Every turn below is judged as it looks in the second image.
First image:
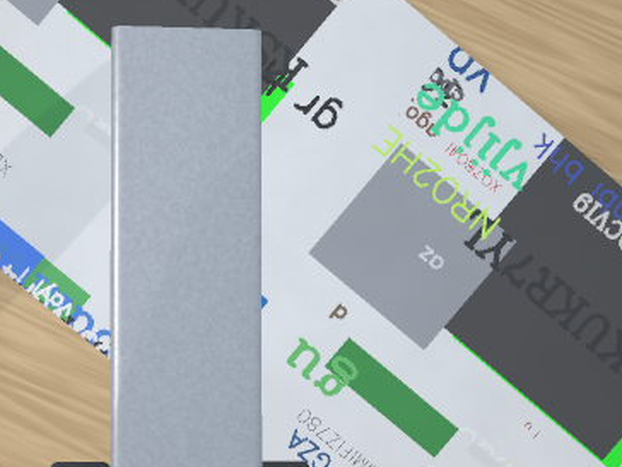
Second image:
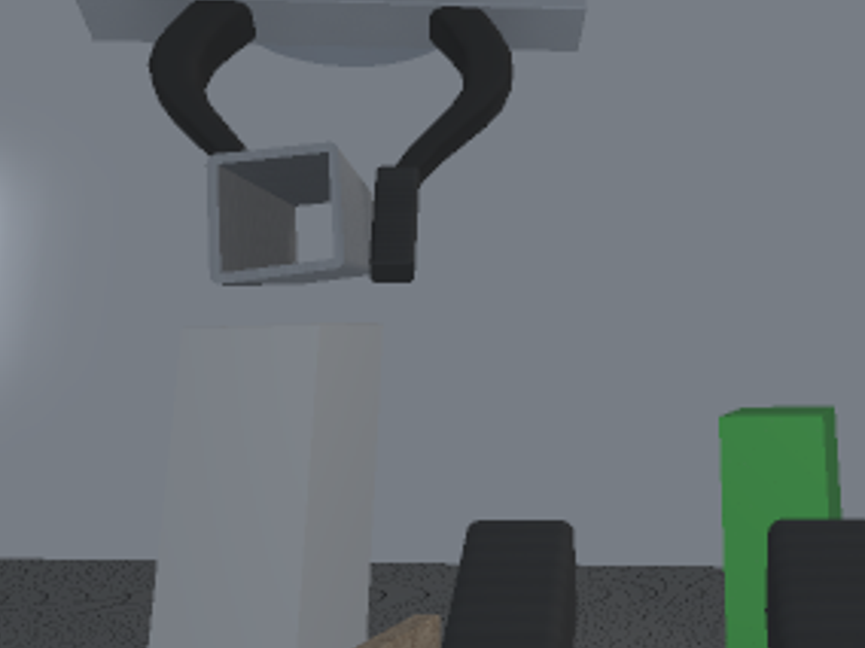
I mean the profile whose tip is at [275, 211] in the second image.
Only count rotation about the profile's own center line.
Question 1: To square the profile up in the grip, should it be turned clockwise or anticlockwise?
clockwise
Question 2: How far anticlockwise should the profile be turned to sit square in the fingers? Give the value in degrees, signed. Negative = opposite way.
-7
